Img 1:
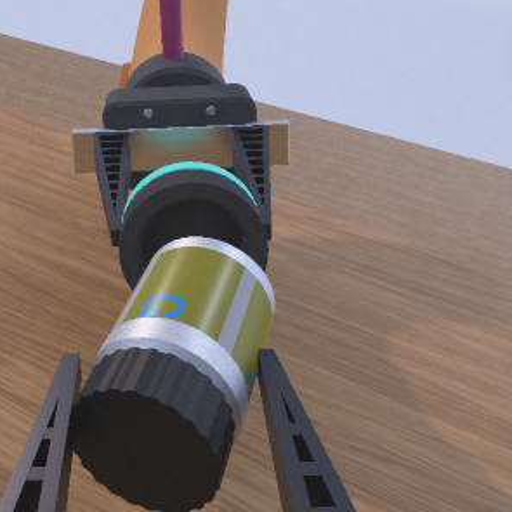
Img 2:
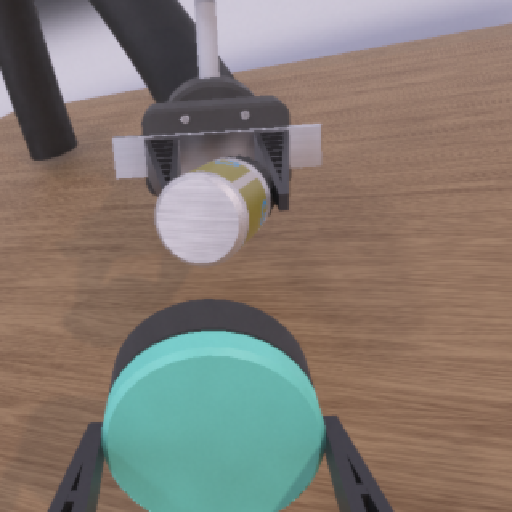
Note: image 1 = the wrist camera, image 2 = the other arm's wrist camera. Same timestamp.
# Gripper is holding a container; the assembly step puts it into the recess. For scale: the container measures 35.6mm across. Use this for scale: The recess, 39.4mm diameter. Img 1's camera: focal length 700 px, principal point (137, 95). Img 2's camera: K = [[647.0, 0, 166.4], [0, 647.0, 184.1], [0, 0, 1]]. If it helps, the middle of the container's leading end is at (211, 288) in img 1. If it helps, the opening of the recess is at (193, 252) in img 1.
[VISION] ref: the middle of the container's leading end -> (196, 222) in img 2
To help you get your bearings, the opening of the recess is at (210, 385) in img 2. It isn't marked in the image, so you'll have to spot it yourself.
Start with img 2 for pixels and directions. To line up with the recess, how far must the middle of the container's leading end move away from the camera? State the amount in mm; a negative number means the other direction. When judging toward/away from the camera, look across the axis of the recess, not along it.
22.3
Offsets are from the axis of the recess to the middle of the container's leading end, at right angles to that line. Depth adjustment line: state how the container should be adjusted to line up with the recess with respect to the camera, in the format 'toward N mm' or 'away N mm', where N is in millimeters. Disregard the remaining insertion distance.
away 22.3 mm
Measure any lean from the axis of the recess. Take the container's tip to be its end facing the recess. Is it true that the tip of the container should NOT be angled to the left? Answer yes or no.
yes
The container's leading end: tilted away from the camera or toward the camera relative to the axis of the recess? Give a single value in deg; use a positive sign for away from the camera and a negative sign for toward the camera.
-9.1
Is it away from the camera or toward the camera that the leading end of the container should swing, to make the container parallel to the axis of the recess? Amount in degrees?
away, 9.1°
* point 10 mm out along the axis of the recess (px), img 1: (195, 265)
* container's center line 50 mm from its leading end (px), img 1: (148, 436)
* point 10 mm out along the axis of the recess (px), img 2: (209, 364)
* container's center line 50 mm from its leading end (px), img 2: (235, 194)
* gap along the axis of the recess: 65.6 mm
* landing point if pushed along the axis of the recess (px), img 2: (199, 316)
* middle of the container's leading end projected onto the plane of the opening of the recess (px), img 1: (196, 196)
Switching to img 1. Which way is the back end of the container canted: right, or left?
It's canted left.
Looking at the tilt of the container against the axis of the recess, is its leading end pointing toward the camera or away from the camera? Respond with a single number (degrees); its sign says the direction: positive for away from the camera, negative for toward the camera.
-7.4
